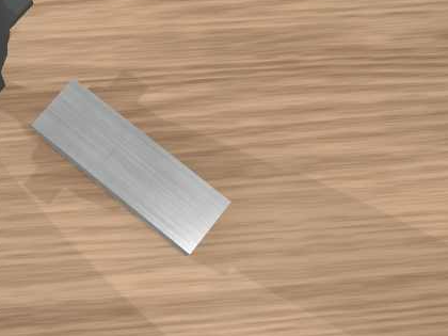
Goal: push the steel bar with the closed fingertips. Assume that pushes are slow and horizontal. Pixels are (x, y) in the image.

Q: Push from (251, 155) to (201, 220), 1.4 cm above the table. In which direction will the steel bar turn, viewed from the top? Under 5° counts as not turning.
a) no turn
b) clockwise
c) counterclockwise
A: b

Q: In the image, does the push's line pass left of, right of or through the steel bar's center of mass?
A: Right of it

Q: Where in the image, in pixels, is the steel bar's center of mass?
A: (128, 165)

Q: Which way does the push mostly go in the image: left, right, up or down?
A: down
